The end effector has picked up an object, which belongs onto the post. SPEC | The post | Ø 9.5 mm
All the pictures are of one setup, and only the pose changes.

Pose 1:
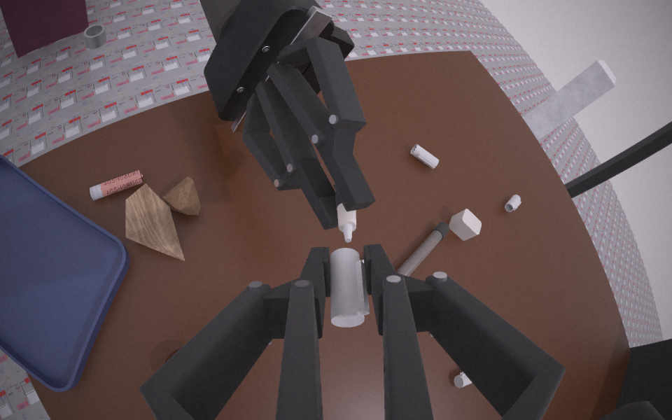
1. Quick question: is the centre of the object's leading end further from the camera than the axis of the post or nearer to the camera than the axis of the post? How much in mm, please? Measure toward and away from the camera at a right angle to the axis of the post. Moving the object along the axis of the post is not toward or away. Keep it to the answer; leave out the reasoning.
further, 0.1 mm
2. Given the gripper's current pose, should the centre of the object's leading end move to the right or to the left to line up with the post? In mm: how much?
right, 1.9 mm

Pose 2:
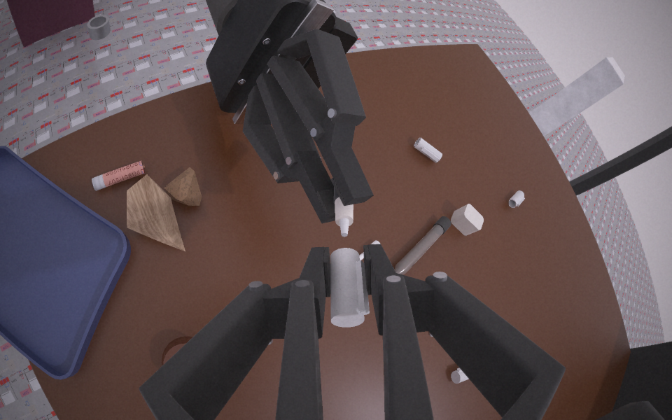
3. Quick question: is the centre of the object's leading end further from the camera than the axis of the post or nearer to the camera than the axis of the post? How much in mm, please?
further, 1.5 mm
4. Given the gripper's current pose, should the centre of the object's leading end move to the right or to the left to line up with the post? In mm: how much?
left, 0.1 mm

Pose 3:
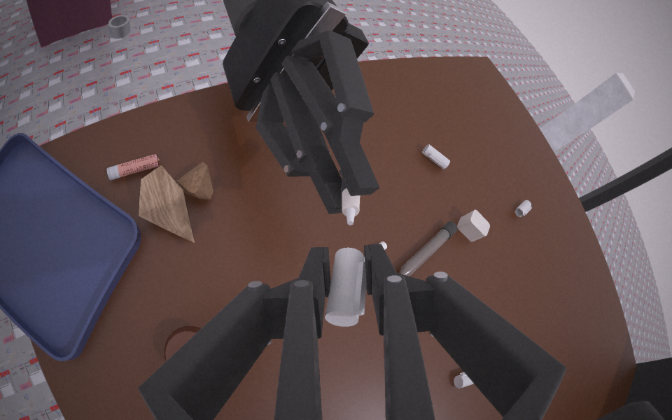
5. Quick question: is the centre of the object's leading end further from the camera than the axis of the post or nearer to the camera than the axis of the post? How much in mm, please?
further, 2.5 mm
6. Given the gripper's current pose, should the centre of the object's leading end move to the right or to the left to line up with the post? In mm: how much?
left, 0.1 mm

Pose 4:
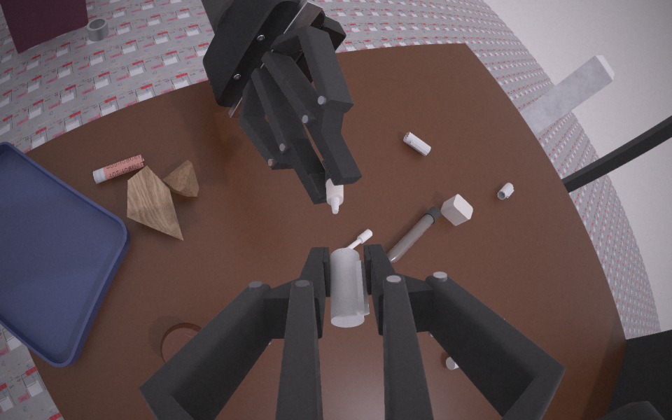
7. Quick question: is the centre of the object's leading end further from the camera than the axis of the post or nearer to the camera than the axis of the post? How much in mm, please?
further, 2.2 mm
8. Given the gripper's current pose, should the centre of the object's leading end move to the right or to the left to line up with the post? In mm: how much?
left, 3.7 mm

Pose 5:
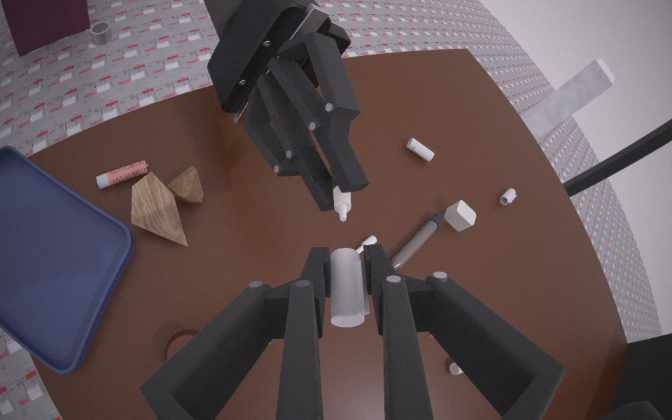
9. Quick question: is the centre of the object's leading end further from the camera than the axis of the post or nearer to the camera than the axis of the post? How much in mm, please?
0.0 mm
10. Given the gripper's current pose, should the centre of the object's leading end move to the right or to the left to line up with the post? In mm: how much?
0.0 mm

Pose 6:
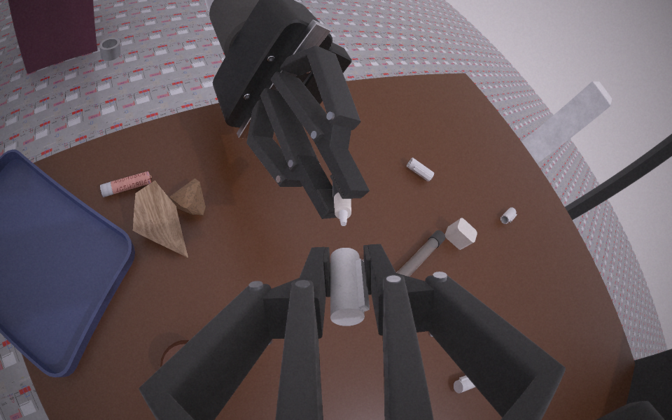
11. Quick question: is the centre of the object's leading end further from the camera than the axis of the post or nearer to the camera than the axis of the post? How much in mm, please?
further, 0.3 mm
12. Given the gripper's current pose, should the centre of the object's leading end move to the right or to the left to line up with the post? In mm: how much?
right, 0.1 mm

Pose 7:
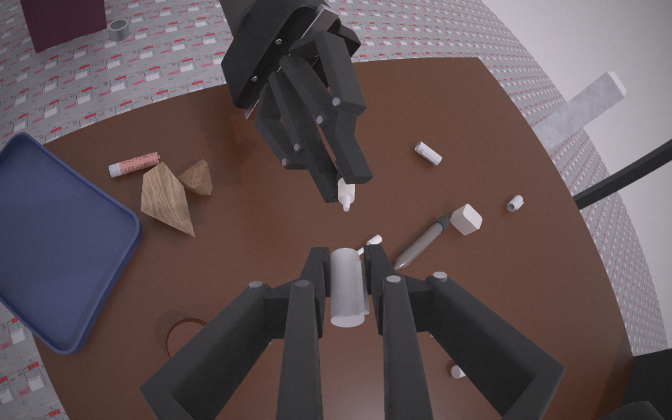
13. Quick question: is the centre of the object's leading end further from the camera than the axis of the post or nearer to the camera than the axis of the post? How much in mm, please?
further, 1.7 mm
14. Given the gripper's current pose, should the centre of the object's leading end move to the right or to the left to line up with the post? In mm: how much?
right, 0.5 mm

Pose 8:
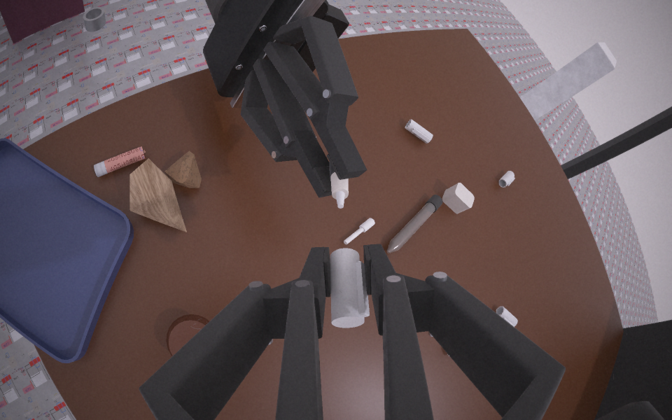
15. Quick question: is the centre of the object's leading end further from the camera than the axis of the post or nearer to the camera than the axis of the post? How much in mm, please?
further, 1.8 mm
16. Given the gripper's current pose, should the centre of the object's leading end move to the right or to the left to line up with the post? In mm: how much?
left, 0.8 mm
